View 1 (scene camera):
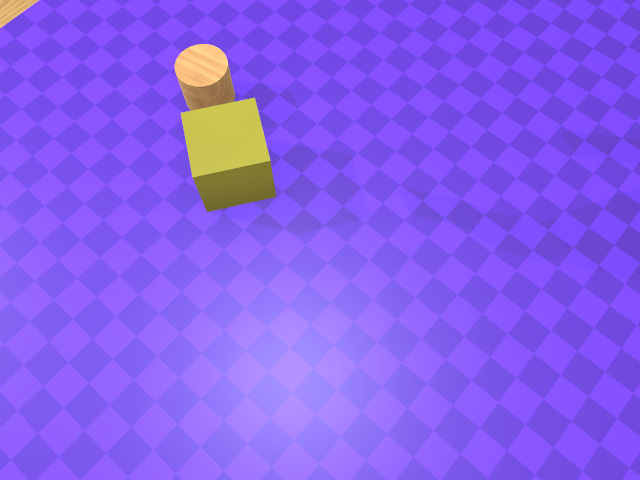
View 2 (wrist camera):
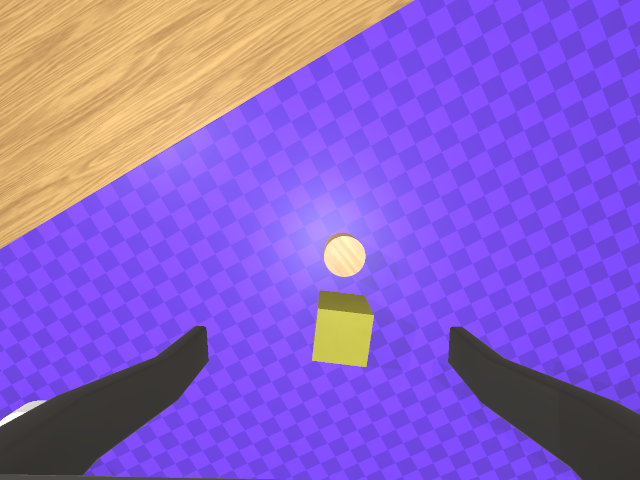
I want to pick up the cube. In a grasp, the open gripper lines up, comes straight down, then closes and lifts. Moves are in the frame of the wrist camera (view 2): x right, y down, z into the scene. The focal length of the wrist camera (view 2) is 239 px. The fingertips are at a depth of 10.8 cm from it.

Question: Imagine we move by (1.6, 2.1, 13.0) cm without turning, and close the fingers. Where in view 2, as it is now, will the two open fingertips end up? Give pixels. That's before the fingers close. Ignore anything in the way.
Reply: (284, 309) and (394, 309)

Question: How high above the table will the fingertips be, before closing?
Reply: 3.1 cm

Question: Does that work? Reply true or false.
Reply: true

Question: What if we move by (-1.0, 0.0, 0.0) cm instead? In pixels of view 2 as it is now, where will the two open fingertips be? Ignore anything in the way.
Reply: (186, 344) and (427, 345)

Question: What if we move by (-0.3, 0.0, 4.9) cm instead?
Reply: (237, 312) and (403, 312)

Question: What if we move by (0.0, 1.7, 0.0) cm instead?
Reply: (207, 381) and (448, 383)

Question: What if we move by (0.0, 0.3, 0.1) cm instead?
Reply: (209, 349) and (447, 350)
